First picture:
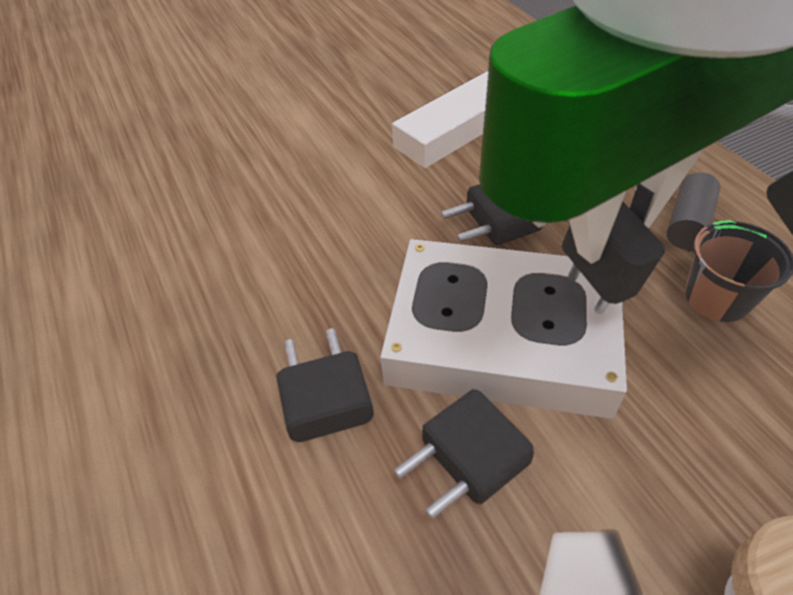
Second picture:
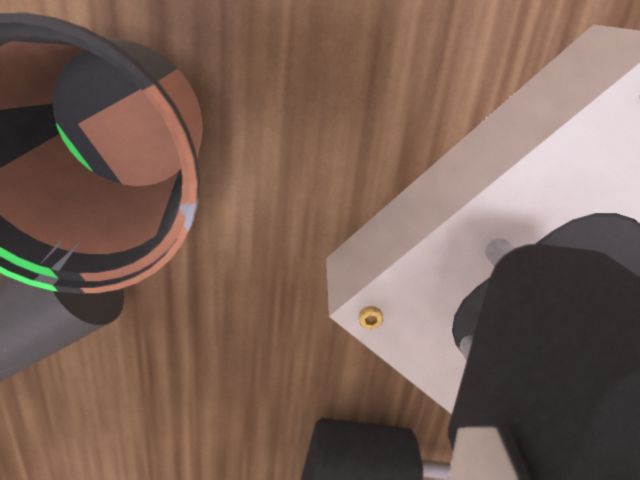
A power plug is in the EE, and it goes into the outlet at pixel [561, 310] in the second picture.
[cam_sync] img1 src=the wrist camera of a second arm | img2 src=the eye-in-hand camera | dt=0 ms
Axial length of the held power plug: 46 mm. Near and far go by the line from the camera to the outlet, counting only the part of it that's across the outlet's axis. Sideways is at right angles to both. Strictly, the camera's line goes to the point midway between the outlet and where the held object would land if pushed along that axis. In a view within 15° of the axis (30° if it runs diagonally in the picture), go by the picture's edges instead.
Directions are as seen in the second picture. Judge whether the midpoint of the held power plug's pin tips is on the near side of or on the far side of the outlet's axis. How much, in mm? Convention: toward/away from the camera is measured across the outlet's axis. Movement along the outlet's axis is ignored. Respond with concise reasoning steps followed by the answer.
The second picture: leading end at (483, 298), outlet at (561, 310)
The first picture: leading end at (585, 293), outlet at (549, 307)
Let g be the gap along the axis, d the offset away from the second picture's camera, and s the offset to the right in the second picture
s ≈ -10.3 mm
In the second picture it looks -8.3 mm out along the axis: 0.7 g + 0.71 d + 0.05 s = -8.3
In the first picture it looks 13.2 mm across the axis (right is positive): -1.0 d = 13.2
Solving: g = 2.3 mm, d = -13.2 mm
Answer: Near side, 13.2 mm
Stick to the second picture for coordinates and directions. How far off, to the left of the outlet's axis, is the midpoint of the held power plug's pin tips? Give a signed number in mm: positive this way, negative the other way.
10.3
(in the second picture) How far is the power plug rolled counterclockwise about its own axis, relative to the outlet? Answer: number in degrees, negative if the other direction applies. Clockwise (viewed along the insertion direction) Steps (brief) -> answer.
Across its leading end, its midline runs from (471, 296) to (494, 299)
Matched to the outlet, that would run from (475, 290) to (490, 305)
So it's rolled about 38° counterclockwise
Answer: 38
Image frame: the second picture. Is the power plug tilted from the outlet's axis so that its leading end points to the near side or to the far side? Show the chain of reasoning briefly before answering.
Leading end at (483, 298)
30 mm back along its center line: (565, 416)
If it were straight, that would be at (560, 439)
The difference has a component of 17.5 px to the near side
At about 5.62 px/mm, that's 17.5 / 5.62 = 3.1 mm
Its tail end leans asin(3.1 / 30) = 6° that way, so its leading end points to the far side
Answer: Far side
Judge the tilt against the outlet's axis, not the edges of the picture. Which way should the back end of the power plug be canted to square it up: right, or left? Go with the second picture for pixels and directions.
It should be canted left.
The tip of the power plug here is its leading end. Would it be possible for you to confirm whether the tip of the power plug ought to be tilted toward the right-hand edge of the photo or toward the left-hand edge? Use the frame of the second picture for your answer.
It ought to be tilted toward the right-hand edge.
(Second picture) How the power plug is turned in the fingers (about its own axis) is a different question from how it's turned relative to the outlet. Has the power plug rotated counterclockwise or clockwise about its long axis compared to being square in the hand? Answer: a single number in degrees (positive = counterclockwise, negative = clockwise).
-7
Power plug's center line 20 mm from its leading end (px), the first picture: (600, 265)
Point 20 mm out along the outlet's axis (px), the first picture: (556, 276)
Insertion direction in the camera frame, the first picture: [0.04, 0.63, 0.77]
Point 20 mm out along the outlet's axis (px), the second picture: (622, 390)
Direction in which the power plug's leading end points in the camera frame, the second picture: [-0.01, -0.36, 0.93]
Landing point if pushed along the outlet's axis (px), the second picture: (479, 290)
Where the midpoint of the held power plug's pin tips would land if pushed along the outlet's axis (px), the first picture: (584, 296)
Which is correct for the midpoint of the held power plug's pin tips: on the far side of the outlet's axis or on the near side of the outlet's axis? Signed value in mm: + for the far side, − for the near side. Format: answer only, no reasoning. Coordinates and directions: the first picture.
10.8
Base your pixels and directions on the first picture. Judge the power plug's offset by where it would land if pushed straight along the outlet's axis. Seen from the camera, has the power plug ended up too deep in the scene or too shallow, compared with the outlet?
Too deep
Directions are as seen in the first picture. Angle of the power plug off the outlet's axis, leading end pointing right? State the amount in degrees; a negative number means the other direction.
-6
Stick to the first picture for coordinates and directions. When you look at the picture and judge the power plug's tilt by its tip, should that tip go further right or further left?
The tip should go further right.
